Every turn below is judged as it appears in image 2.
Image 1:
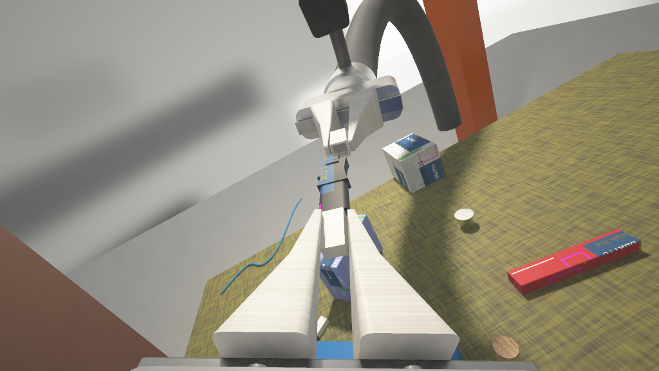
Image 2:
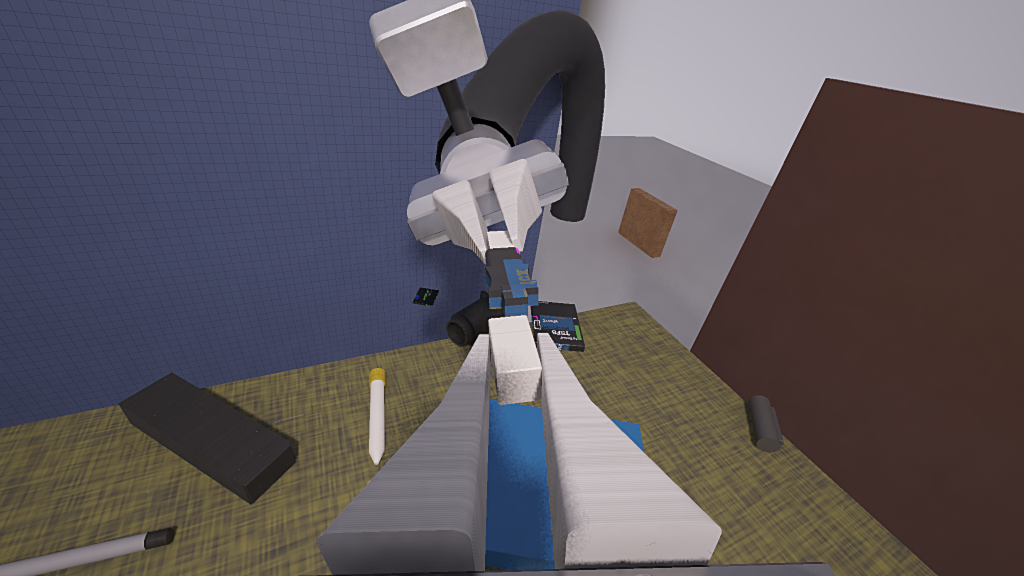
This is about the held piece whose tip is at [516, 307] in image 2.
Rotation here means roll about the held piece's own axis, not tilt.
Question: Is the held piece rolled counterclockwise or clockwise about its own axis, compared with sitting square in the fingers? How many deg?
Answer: Clockwise, 17°

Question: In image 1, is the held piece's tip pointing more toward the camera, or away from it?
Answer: Away
